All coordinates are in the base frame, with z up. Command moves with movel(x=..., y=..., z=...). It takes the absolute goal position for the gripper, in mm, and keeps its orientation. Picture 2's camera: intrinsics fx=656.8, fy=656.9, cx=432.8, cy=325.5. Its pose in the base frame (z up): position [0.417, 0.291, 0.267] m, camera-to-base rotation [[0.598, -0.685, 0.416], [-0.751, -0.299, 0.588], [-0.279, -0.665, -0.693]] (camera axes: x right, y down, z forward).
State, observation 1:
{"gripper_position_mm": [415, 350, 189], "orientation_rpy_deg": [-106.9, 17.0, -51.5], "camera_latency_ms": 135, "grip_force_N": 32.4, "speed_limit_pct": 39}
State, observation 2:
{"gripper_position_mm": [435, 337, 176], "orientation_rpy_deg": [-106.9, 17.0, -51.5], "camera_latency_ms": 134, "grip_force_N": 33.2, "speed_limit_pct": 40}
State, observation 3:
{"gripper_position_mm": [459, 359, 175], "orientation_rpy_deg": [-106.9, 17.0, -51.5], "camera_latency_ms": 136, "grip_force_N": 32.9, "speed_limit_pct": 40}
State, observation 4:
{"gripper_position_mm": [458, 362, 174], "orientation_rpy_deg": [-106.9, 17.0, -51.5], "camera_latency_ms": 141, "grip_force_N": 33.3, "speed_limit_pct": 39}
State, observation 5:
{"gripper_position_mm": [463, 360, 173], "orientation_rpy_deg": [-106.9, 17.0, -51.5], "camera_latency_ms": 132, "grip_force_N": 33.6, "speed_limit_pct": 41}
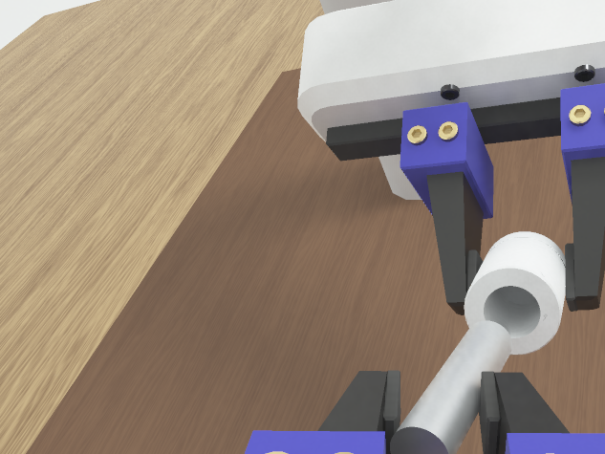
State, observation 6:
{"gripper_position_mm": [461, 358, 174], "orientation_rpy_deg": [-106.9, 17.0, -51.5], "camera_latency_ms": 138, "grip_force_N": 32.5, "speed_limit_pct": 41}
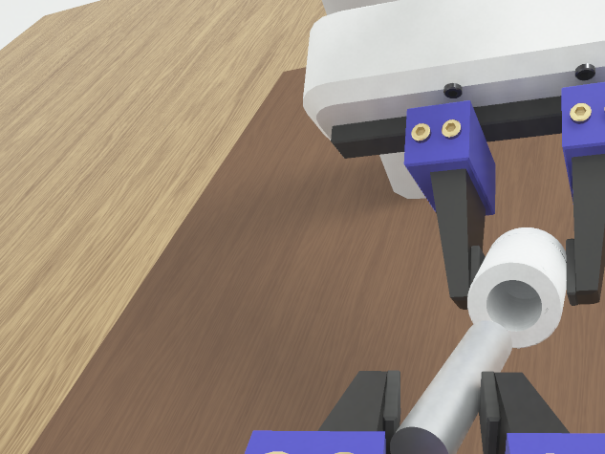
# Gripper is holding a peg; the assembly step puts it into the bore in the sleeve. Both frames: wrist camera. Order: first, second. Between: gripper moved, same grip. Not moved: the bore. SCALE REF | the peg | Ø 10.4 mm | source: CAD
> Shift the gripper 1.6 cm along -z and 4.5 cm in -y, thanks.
movel(x=461, y=313, z=158)
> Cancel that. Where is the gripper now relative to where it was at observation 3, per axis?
[2, -1, -1]
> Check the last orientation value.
[-106.9, 17.0, -51.5]
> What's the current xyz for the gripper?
[461, 358, 174]
